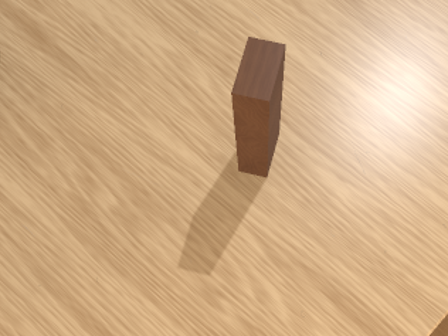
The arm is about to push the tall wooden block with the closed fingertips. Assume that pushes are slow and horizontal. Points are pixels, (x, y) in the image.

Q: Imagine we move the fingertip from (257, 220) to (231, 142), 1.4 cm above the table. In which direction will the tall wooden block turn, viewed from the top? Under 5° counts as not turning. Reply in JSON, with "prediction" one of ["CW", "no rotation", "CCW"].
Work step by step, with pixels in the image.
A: In the image, it goes mostly up.
The center of mass is at (258, 116). Projected to the push's height, it's at (259, 141).
The push's line passes left of the center of mass.
Pushing up, left of the center of mass, turns it clockwise.
Answer: {"prediction": "CW"}
